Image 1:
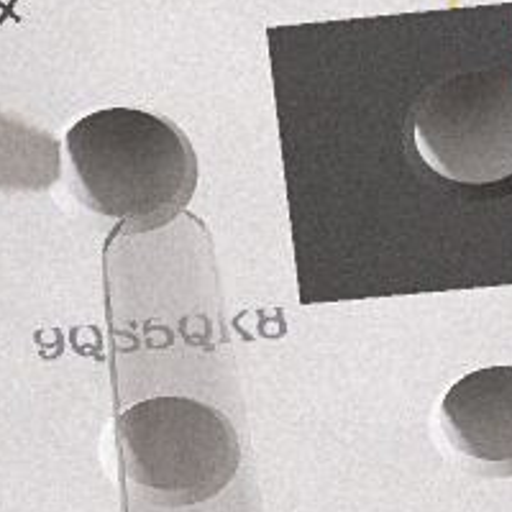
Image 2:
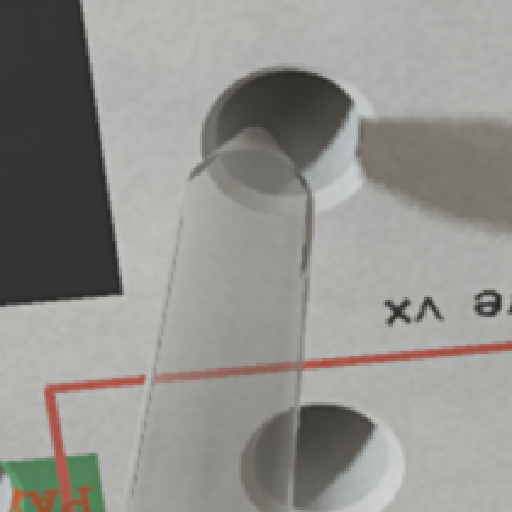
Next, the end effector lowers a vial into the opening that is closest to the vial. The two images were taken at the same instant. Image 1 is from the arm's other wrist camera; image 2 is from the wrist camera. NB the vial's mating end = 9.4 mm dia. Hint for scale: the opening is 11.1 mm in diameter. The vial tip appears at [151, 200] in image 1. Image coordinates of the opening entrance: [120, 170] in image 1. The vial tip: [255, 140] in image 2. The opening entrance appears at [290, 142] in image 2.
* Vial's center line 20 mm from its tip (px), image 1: [170, 343]
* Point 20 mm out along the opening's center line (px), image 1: [102, 312]
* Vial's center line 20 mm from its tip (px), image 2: [233, 310]
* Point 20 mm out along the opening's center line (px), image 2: [311, 305]
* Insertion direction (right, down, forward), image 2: [0.00, -0.41, 0.91]
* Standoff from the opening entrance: 2.3 mm
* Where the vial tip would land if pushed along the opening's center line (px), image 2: [254, 123]
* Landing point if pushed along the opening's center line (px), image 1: [152, 186]
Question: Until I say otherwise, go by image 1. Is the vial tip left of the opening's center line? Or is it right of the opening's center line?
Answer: Right
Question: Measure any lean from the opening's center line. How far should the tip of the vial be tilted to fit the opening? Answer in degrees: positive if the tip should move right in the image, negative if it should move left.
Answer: +7°
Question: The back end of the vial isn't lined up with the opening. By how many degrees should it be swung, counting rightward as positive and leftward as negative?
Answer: -7°
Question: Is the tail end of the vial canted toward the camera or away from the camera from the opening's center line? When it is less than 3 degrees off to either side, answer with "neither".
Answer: neither
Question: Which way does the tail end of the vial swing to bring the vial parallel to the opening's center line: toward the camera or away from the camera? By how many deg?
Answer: 2 degrees away
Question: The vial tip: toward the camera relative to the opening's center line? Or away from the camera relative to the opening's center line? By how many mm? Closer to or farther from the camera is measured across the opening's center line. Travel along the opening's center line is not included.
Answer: 1.3 mm away
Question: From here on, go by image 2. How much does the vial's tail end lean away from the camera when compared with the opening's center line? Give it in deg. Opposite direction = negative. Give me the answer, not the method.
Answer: 0
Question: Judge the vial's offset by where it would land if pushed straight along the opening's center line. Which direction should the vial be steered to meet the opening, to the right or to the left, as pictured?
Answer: It should be steered to the right.
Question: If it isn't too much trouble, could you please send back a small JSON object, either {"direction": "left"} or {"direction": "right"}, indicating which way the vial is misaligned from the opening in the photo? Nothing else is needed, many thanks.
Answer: {"direction": "left"}
